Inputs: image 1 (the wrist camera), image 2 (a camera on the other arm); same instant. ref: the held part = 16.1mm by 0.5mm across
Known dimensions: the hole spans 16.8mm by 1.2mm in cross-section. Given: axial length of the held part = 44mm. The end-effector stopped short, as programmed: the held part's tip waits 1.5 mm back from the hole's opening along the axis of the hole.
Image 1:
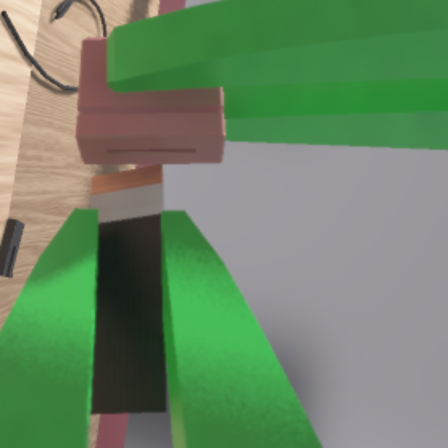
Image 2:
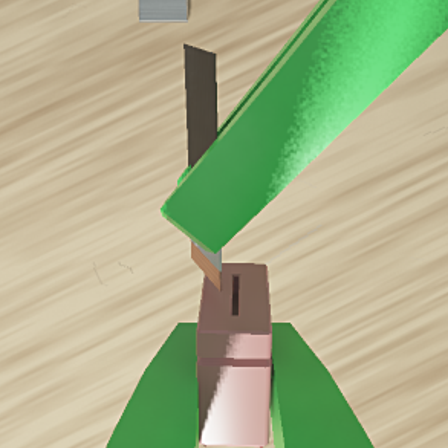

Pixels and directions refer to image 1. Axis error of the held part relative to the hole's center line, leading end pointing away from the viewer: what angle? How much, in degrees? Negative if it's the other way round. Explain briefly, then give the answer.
Leading end at [126, 170]
30 mm back along its center line: [124, 327]
If it were straight, that would be at [122, 326]
The difference has a component of 0.9 px away from the viewer
At about 1.25 px/mm, that's 0.9 / 1.25 = 0.7 mm
Its back end leans asin(0.7 / 30) = 1° that way, so its leading end points toward the viewer
=> -1

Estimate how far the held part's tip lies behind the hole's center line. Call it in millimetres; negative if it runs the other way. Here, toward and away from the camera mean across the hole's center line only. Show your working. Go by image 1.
Image 1: leading end at [126, 170], hole at [150, 151]
Image 2: leading end at [206, 273], hole at [235, 293]
Let g be the gap along the axis, d the offset away from image 1's camera, and s the offset to the right in image 1
s ≈ -4.8 mm
In image 1 it looks 3.9 mm out along the axis: 0.91 g + 0.42 d + 0.01 s = 3.9
In image 2 it looks -5.8 mm across the axis (right is positive): -1.0 d - 0.07 s = -5.8
Solving: g = 1.5 mm, d = 6.1 mm
=> 6.1

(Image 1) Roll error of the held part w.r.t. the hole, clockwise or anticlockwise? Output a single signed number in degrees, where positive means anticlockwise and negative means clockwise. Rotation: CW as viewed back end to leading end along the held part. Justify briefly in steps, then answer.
Across its leading end, its midline runs from [92, 177] to [161, 164]
Matched to the hole, that would run from [87, 171] to [165, 170]
So it's rolled about 24° anticlockwise
=> 24

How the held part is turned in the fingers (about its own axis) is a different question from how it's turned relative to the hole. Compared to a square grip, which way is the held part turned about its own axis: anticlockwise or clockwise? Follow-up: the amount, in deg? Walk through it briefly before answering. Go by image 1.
Across its leading end, its midline runs from [92, 177] to [161, 164]
Square in the fingers, that would run from [87, 170] to [165, 171]
So it's rolled about 29° anticlockwise
=> anticlockwise, 29°

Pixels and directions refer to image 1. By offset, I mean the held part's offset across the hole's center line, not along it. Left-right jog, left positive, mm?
-4.8 mm

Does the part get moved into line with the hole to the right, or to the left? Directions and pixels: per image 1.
right

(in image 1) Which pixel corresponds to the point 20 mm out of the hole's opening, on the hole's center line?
[150, 253]

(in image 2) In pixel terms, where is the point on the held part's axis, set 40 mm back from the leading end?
[199, 69]

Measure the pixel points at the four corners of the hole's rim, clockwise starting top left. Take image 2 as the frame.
[233, 274], [239, 274], [238, 315], [231, 315]

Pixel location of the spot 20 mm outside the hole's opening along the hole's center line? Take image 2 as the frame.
[236, 192]

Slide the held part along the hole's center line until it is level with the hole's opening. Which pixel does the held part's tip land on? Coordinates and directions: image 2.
[206, 280]

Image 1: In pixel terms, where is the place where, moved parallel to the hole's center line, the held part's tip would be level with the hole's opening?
[126, 163]

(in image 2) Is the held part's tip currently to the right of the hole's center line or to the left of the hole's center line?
left

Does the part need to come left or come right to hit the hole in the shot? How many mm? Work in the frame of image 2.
Right, 5.7 mm
